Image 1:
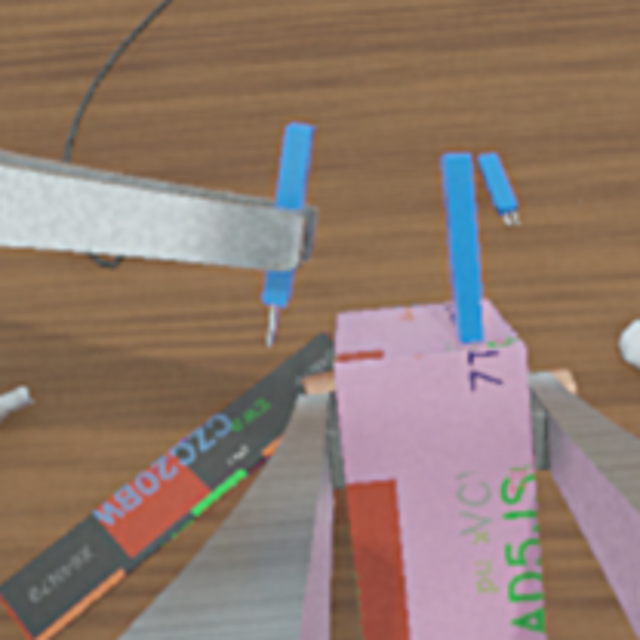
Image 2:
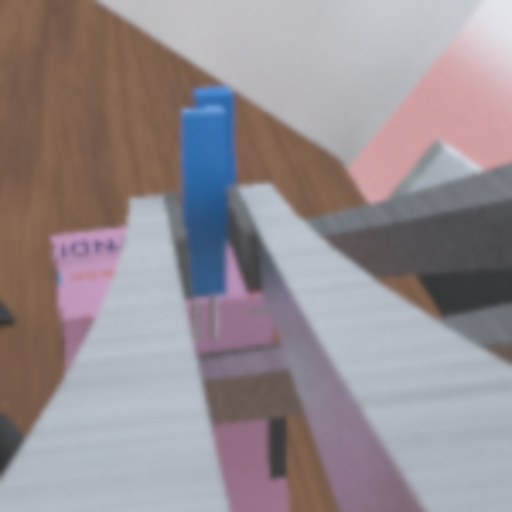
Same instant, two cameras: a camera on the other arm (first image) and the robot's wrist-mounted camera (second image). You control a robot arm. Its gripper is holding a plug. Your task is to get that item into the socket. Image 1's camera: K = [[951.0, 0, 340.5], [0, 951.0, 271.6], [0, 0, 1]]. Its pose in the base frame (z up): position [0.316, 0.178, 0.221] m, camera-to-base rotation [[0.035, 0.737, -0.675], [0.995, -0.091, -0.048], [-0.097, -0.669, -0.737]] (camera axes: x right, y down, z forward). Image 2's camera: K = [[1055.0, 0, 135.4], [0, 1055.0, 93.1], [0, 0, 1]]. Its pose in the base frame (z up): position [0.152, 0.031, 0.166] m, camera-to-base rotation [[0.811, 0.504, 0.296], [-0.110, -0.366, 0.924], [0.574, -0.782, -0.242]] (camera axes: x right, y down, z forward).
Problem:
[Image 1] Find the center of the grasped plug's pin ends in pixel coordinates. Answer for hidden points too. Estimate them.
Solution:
(270, 342)
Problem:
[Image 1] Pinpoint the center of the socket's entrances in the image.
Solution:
(457, 316)
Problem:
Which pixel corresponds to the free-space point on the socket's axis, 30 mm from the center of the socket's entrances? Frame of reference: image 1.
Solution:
(442, 131)
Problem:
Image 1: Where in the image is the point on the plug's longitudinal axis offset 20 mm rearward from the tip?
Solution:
(288, 217)
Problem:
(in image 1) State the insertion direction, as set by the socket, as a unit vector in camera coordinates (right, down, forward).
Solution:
[0.10, 0.98, 0.15]
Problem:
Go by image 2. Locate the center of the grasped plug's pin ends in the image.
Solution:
(204, 338)
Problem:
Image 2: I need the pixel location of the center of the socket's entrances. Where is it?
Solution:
(122, 246)
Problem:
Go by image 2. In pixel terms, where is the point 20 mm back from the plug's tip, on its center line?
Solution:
(203, 204)
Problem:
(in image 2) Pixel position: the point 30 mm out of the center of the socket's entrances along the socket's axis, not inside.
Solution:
(110, 83)
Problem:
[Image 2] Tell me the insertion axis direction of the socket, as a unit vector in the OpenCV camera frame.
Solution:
[0.06, 0.93, 0.37]
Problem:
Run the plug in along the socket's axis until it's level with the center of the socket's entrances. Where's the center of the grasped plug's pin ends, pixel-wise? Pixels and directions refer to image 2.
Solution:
(204, 340)
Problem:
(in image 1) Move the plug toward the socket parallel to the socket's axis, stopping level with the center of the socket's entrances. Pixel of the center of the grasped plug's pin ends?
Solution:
(271, 345)
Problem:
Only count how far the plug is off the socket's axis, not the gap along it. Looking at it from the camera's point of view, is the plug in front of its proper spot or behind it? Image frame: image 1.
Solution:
front
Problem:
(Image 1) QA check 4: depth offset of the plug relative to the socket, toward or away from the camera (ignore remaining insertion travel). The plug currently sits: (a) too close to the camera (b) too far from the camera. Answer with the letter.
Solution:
a
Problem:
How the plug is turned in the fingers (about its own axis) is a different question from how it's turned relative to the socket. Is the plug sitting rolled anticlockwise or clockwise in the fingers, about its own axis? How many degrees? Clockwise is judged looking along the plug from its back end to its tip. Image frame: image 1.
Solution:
Can't tell exactly from this view: probably between 7° clockwise and 32° anticlockwise. A closer look or another angle would help.
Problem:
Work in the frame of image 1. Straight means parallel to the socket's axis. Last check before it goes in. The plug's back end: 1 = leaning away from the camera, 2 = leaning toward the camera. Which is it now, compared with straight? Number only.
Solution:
2
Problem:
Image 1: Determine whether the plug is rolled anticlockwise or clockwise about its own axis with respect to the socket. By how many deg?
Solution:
Unclear from this view: somewhere between 35° clockwise and 4° anticlockwise. A closer look or another angle would help.
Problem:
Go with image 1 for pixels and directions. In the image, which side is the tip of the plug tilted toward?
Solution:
Left
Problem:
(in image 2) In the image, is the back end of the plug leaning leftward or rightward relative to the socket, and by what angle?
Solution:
Rightward, 2°
